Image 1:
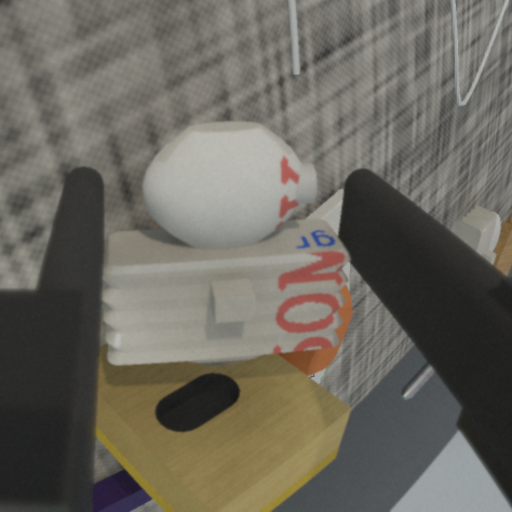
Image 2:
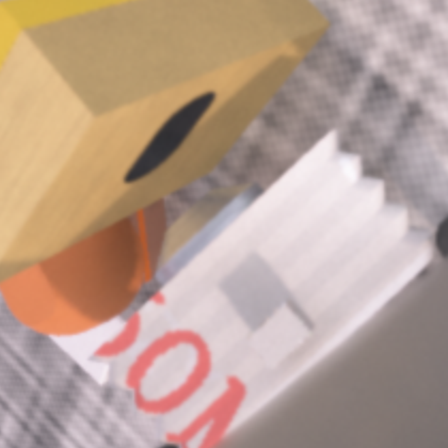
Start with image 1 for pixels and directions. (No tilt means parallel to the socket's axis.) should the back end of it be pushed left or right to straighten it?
right

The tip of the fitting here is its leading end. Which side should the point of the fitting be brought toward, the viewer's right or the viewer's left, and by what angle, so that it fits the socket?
The viewer's left, 2°

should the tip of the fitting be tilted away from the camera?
yes

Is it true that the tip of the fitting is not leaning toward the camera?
No

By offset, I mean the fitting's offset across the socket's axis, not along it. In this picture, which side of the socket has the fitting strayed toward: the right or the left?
It has strayed toward the right.

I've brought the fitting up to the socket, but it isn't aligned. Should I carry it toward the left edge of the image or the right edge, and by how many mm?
The left edge, 5.0 mm

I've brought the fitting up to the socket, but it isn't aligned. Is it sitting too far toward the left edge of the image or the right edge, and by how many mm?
The right edge, 5.0 mm

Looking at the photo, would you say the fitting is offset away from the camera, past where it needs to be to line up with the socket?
Yes

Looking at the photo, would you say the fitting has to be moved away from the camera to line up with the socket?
No

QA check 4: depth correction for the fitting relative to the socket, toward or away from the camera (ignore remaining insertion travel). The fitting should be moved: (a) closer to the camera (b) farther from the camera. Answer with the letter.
a

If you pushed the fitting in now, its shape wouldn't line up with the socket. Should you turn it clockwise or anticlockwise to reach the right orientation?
Turn it anticlockwise.

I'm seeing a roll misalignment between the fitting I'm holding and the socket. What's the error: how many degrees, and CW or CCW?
35° CW

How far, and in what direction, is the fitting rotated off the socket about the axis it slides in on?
35 degrees clockwise
